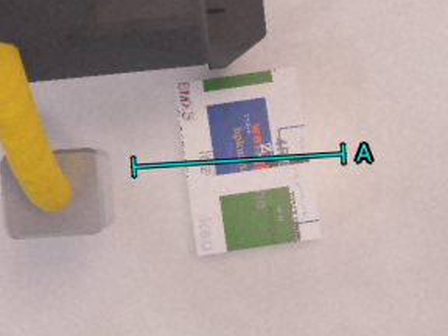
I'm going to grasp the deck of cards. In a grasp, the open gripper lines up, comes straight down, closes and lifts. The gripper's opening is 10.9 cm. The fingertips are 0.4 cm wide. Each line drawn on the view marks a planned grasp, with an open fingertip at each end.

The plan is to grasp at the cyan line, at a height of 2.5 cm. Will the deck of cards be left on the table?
Yes.
